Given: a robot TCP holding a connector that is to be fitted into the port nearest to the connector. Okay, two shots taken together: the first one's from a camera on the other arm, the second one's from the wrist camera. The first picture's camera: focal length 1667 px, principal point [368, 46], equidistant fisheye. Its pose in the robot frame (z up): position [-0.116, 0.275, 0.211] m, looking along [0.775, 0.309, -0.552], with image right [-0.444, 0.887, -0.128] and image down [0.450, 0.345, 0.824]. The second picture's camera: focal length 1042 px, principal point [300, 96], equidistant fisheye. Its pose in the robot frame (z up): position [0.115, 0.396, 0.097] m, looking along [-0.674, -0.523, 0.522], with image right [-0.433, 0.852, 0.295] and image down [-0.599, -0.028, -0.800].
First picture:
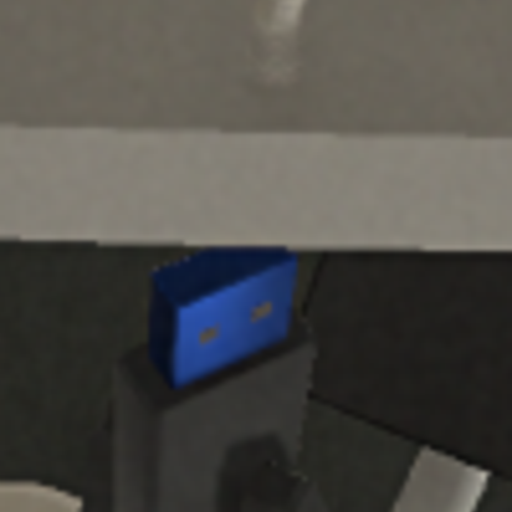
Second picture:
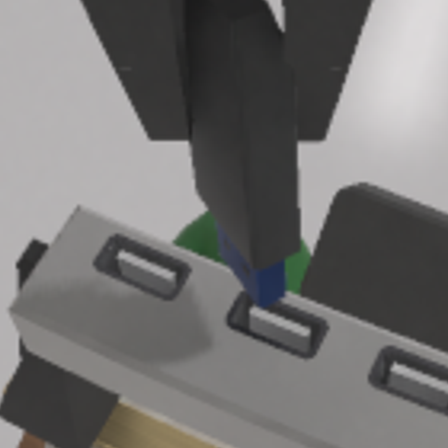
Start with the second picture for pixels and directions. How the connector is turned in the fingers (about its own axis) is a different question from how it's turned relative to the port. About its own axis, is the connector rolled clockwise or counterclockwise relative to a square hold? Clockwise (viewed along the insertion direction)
Counterclockwise
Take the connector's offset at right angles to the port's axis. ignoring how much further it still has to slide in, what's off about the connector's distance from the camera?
it's too far
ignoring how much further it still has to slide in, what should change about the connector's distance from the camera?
make it closer
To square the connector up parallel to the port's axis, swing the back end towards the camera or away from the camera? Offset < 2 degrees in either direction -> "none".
Towards
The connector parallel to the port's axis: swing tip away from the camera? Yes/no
Yes
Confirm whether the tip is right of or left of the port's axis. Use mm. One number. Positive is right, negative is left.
-3.1
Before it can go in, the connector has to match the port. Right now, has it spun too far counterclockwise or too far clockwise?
clockwise
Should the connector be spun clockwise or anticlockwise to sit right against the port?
anticlockwise
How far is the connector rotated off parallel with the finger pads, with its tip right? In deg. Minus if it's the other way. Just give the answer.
2
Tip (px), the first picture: [225, 262]
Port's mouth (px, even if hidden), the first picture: [279, 188]
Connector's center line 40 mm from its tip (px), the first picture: [203, 507]
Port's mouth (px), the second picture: [276, 323]
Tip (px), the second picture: [253, 275]
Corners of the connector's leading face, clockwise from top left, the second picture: [219, 254], [246, 242], [287, 297], [260, 311]
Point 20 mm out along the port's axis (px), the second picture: [274, 256]
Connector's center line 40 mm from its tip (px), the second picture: [232, 63]
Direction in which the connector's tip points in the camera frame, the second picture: [0.03, 0.74, 0.67]
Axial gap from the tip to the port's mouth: 8.5 mm
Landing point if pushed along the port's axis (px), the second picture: [254, 303]
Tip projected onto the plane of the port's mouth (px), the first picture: [221, 205]
